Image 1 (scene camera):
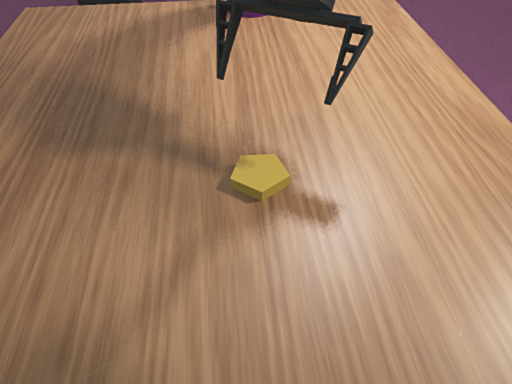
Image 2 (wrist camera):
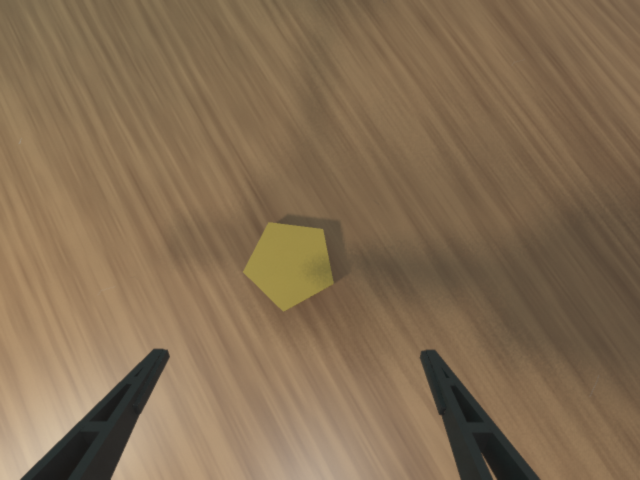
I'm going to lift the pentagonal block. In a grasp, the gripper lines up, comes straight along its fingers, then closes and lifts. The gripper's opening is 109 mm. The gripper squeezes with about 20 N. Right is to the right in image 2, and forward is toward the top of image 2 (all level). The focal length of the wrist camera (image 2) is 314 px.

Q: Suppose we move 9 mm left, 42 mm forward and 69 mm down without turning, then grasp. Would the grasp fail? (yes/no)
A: no

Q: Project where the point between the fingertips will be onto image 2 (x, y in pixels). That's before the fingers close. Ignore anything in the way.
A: (289, 269)
